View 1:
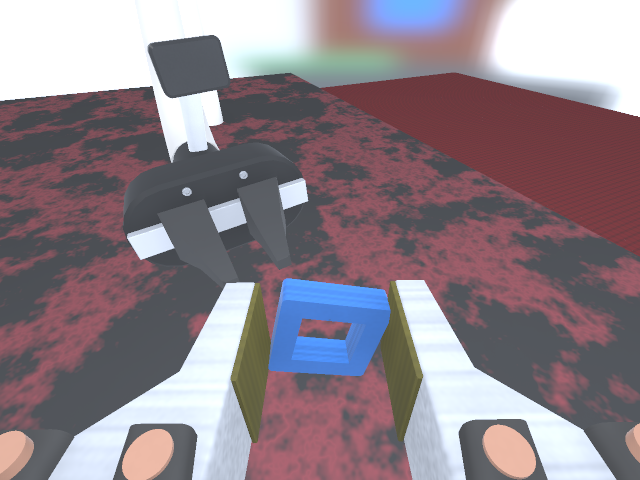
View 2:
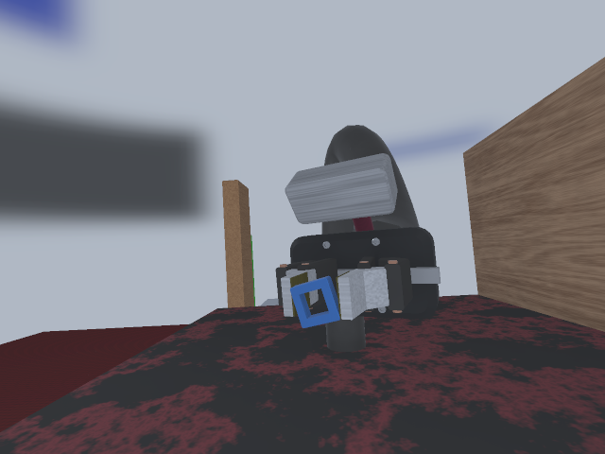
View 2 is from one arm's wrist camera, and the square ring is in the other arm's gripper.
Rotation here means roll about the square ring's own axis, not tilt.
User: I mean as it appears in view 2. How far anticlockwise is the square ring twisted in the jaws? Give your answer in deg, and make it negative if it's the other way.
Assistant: 13.6

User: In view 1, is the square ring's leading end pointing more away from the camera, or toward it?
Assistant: away

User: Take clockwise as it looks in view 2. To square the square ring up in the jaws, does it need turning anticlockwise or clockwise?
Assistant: clockwise
